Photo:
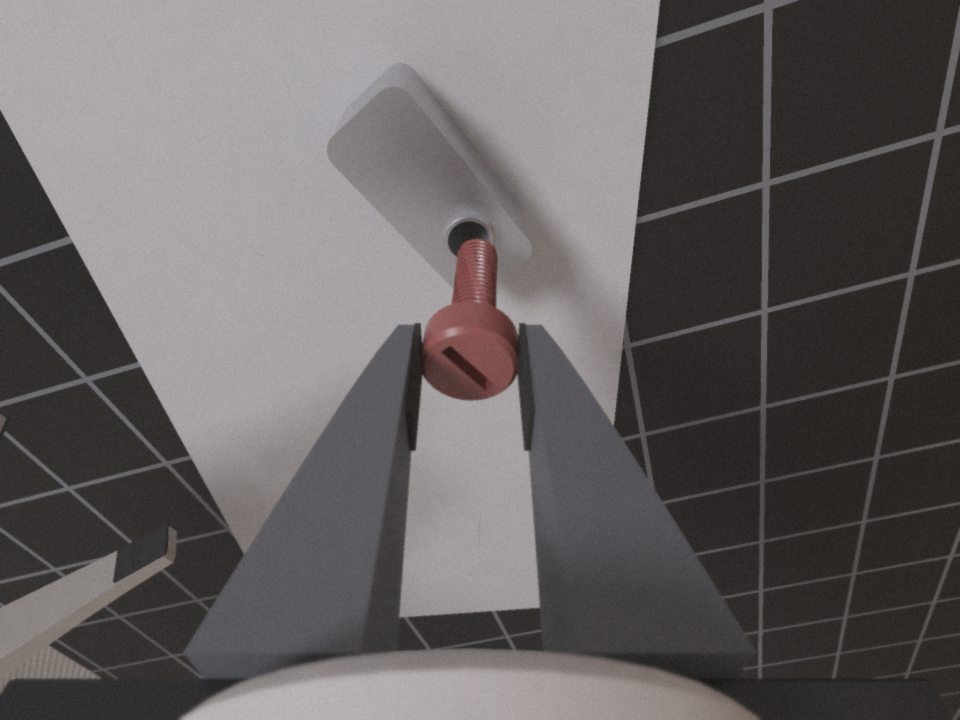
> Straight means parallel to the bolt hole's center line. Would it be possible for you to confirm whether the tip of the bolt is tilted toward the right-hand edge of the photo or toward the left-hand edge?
It is tilted toward the right-hand edge.
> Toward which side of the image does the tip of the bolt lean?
Right
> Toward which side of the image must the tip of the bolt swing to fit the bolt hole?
Left
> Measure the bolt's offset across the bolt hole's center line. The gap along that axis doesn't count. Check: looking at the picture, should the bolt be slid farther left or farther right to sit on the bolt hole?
Farther left
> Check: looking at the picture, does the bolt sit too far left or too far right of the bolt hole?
Too far right
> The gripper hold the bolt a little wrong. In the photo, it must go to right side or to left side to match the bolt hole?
Left side
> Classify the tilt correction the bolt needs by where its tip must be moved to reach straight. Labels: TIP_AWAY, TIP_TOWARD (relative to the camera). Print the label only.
TIP_AWAY
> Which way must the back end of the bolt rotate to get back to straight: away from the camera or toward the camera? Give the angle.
Toward the camera, 2.8°
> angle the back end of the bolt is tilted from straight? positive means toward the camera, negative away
-2.8°
